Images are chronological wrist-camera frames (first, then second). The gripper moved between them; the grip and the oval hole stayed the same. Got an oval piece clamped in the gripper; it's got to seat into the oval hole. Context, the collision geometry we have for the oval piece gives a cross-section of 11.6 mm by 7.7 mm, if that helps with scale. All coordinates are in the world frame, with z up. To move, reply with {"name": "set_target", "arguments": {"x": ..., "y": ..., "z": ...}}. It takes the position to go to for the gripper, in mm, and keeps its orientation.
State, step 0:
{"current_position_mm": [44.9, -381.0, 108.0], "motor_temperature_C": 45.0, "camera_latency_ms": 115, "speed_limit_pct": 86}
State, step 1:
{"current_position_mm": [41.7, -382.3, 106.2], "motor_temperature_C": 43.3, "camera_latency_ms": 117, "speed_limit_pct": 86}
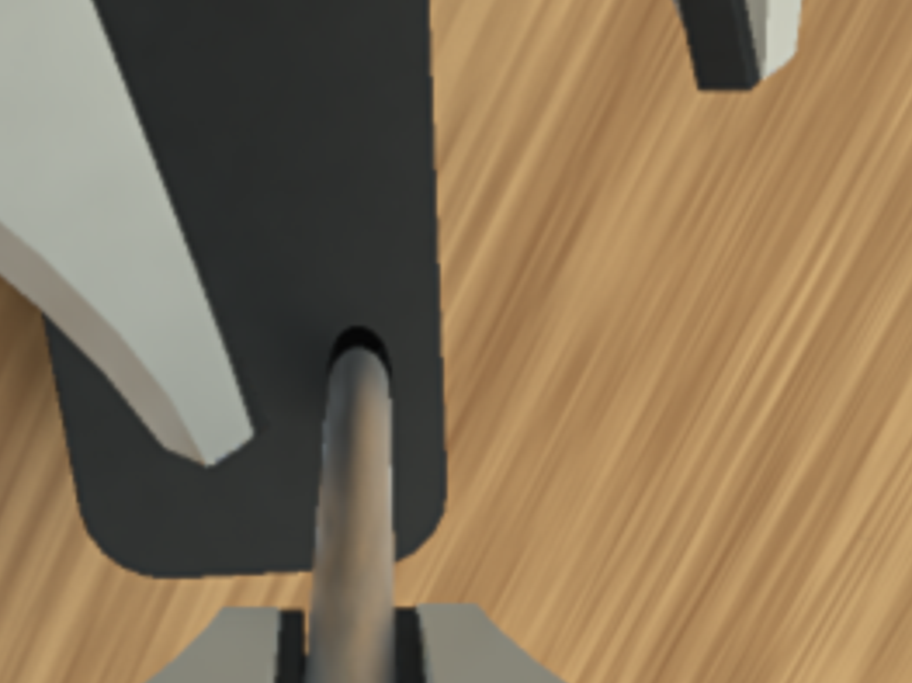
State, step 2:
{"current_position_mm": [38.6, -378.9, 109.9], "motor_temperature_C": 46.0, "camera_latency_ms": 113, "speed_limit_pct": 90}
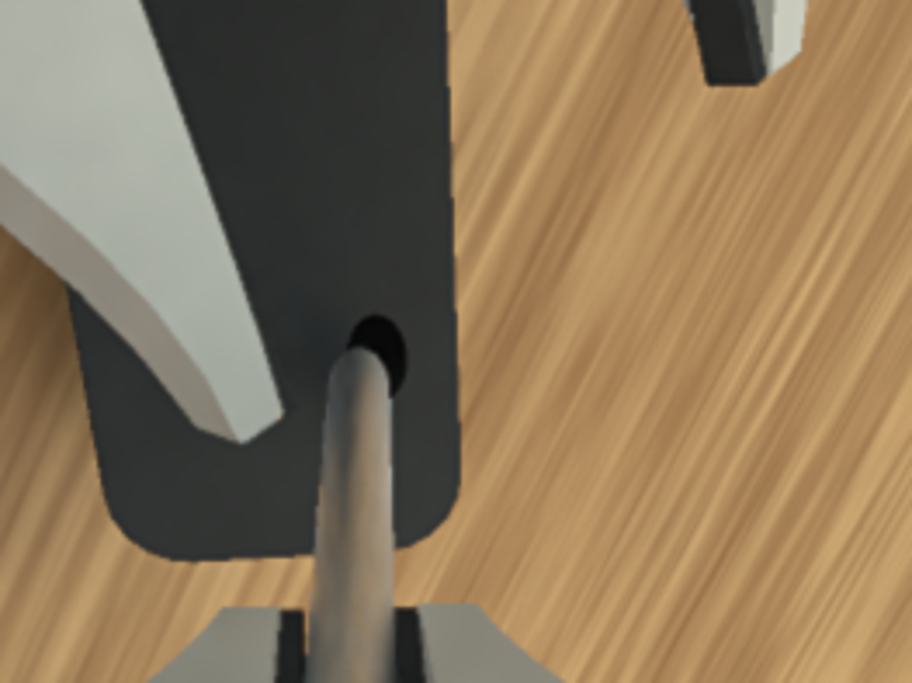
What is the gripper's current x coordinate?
38.6

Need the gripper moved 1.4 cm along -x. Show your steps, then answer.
Now at [38.6, -378.9, 109.9]
Move by [-14.0, 0.0, 0.0]
x: 38.6 - 14.0 = 24.6
y: -378.9 + 0.0 = -378.9
z: 109.9 + 0.0 = 109.9
So: {"name": "set_target", "arguments": {"x": 24.6, "y": -378.9, "z": 109.9}}

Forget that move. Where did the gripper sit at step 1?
[41.7, -382.3, 106.2]
